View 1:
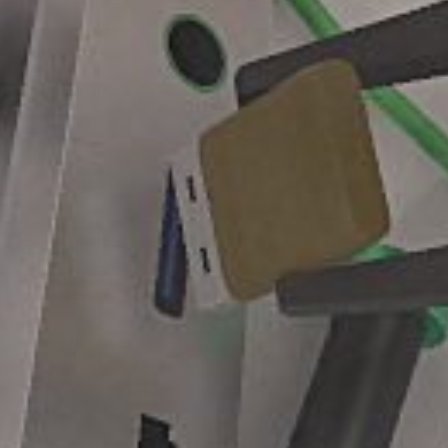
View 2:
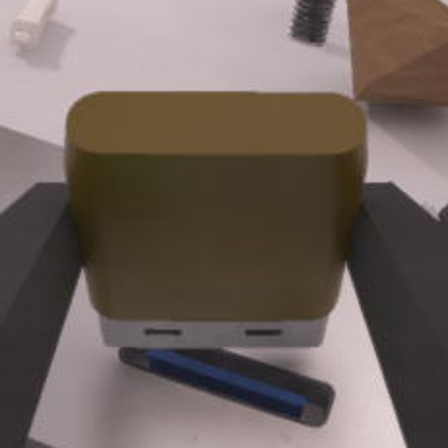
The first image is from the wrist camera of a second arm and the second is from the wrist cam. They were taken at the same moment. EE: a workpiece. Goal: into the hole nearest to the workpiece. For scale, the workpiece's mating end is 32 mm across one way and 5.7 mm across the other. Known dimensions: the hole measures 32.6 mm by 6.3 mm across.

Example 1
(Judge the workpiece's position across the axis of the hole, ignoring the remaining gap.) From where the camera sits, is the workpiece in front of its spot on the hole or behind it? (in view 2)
behind
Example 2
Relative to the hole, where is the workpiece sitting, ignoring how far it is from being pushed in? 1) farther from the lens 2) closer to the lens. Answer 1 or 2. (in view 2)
1
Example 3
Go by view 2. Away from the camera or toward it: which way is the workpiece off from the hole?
away
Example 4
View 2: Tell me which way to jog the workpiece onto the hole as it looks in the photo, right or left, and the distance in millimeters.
Right, 2 millimeters
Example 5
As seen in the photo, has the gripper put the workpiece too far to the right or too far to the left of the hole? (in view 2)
It has put it too far to the left.
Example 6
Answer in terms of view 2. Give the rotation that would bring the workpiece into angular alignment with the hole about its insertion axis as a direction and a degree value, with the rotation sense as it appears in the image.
clockwise 20 deg
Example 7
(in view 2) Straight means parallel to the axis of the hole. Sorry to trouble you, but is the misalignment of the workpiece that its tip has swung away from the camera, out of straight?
No
